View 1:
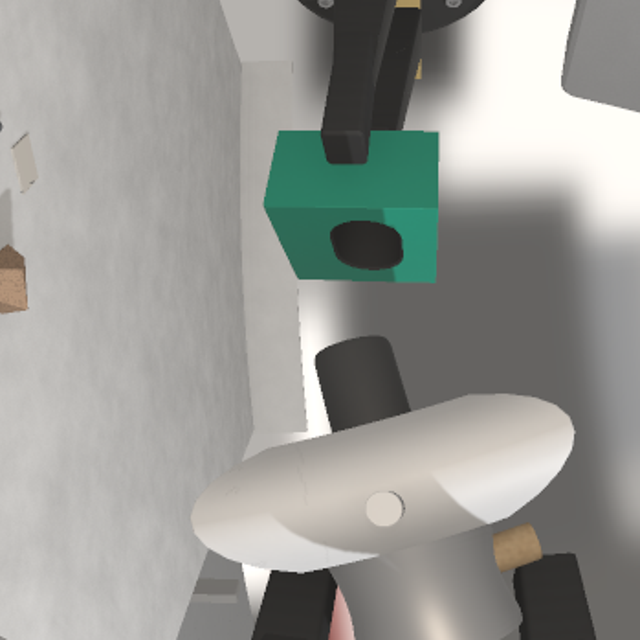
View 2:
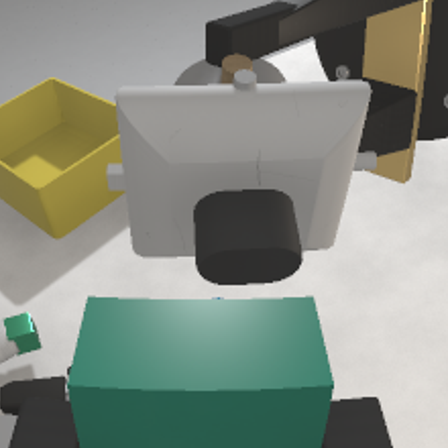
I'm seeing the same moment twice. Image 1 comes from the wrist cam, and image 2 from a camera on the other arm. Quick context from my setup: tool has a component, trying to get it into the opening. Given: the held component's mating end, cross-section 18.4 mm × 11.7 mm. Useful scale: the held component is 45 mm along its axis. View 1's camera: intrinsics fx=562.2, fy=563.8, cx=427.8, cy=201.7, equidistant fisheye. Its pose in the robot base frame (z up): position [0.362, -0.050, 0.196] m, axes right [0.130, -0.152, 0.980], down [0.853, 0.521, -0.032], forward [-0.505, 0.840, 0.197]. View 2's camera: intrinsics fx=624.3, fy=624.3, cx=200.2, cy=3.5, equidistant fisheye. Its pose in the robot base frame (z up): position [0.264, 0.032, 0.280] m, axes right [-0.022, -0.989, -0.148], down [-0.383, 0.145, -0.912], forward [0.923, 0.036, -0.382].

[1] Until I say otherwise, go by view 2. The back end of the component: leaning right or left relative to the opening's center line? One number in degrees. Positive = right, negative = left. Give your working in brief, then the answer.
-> Tip at (250, 267)
30 mm back along its center line: (235, 145)
If it were straight, that would be at (240, 180)
The difference has a component of 3.1 px left
At about 4.83 px/mm, that's 3.1 / 4.83 = 0.6 mm
Its back end leans asin(0.6 / 30) = 1° that way, so its tip points right
So: -1
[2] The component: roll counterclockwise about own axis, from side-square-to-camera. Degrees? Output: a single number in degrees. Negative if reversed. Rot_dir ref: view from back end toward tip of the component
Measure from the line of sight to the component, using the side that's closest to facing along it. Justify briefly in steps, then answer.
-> Across its tip, its midline runs from (199, 269) to (300, 264)
Square to the camera, that would run from (199, 272) to (300, 260)
So it's rolled about 7° counterclockwise
So: 7
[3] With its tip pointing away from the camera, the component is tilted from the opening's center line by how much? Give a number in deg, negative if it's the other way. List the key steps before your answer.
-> Tip at (250, 267)
30 mm back along its center line: (235, 145)
If it were straight, that would be at (240, 180)
The difference has a component of 39.0 px towards the camera
At about 4.18 px/mm, that's 39.0 / 4.18 = 9.3 mm
Its back end leans asin(9.3 / 30) = 18° that way, so its tip points away from the camera
So: 18
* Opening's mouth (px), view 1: (367, 247)
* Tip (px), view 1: (354, 354)
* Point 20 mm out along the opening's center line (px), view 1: (359, 353)
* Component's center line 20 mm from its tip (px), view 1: (389, 480)
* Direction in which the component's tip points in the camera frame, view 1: [-0.29, -0.83, 0.47]
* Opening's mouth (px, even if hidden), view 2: (206, 363)
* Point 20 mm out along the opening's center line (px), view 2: (205, 277)
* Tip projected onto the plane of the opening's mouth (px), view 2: (260, 362)
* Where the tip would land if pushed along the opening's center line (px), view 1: (364, 226)
